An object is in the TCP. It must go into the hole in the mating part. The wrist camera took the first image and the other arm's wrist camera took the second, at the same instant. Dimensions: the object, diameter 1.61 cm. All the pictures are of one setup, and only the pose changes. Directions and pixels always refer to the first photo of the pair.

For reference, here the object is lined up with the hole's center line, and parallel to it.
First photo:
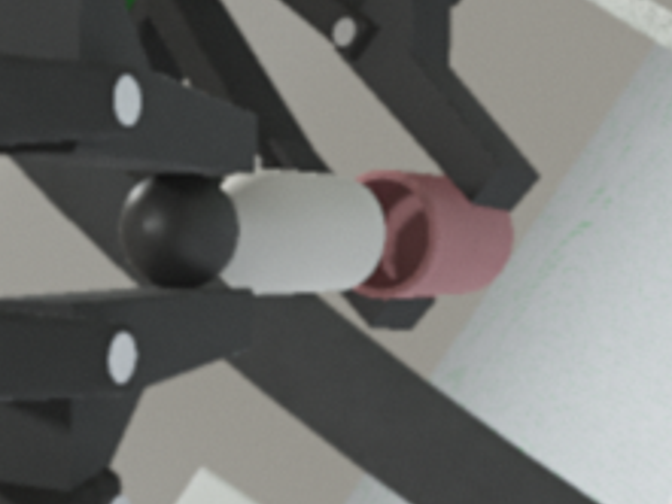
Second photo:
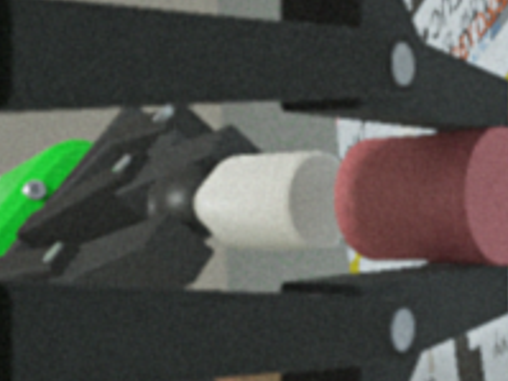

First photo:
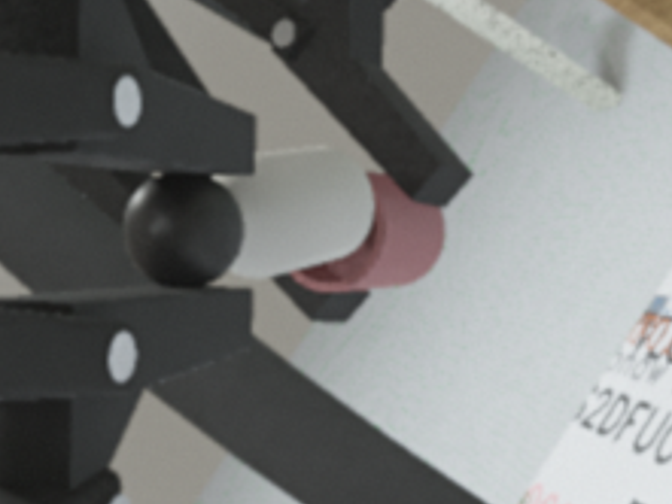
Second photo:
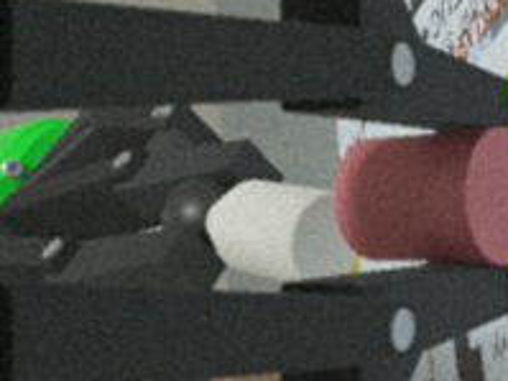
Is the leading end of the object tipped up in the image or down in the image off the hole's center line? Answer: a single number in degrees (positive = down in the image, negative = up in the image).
-7

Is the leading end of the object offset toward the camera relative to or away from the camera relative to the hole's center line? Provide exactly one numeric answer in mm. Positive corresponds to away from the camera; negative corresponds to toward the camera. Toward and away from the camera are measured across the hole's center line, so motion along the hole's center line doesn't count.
-5.4
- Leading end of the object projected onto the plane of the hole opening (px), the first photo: [360, 204]

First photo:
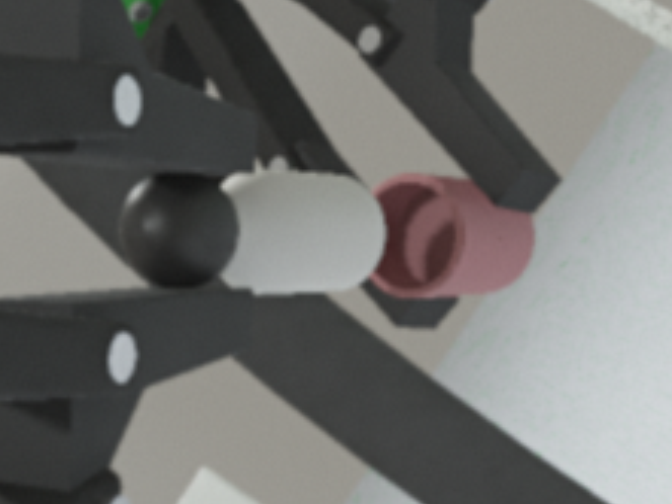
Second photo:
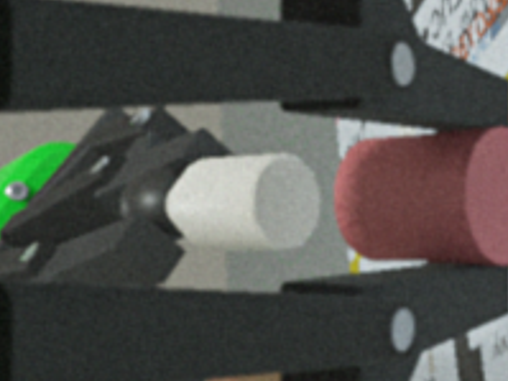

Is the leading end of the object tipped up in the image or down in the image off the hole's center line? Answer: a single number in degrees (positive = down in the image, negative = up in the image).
0

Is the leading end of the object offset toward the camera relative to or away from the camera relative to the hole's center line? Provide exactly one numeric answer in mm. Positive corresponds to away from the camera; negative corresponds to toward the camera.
+0.1
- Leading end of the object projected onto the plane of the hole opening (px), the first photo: [406, 234]

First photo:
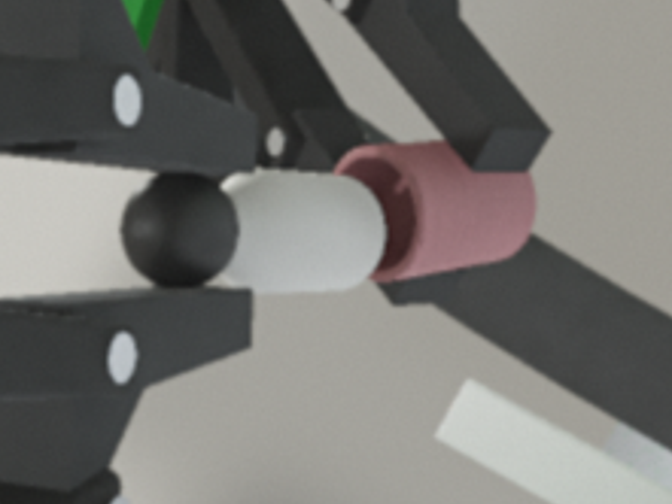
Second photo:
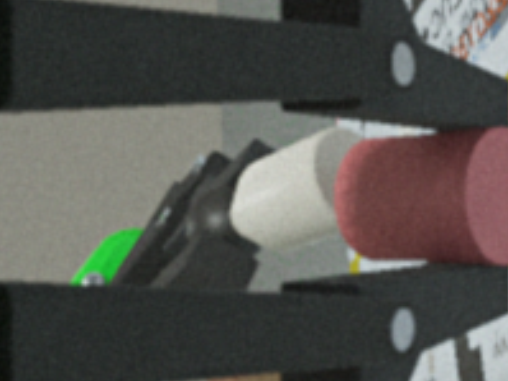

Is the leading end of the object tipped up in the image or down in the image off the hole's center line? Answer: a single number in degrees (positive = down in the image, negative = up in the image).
+6

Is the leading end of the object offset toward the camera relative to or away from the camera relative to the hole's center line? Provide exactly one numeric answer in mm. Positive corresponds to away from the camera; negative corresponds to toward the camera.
+3.5
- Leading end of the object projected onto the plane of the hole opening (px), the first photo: [356, 229]
